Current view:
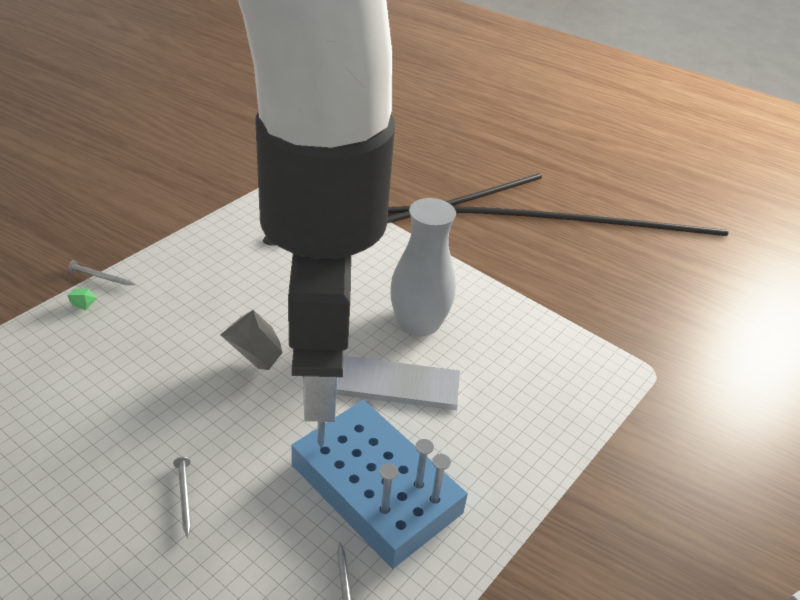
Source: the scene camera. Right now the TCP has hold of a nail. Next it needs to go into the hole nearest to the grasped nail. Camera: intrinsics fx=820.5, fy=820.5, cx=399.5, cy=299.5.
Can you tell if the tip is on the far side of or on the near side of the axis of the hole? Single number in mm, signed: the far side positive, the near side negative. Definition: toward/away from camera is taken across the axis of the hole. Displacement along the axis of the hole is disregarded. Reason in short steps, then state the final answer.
Tip at (320, 447), hole at (325, 450)
Gap along the axis ≈ 1.1 mm
Pushed straight in, it lands at (320, 448)
Its miss has a component of 1.4 px to the far side
Scale that way ≈ 1.29 px/mm
Offset = 1.4 / 1.29 = 1.1 mm
Final answer: 1.1
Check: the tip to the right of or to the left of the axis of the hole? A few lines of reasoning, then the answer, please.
Tip at (320, 447), hole at (325, 450)
Gap along the axis ≈ 1.1 mm
Pushed straight in, it lands at (320, 448)
Its miss has a component of 4.6 px left
Scale that way ≈ 1.62 px/mm
Offset = 4.6 / 1.62 = 2.8 mm
Final answer: Left
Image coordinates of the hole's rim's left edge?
(319, 450)
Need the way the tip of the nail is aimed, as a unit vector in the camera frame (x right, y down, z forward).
[-0.09, 0.71, 0.70]
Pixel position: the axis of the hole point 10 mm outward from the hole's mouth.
(325, 440)
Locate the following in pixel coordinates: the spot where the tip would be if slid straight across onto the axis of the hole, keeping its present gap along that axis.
(325, 449)
